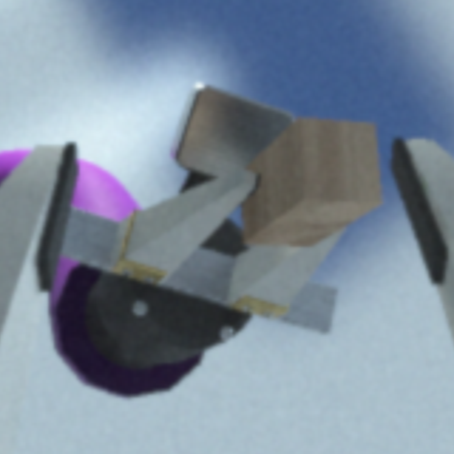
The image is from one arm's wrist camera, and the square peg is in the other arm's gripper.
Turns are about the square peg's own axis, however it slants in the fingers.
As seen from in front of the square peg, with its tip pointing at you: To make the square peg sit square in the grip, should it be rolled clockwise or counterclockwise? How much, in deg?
15.0° clockwise
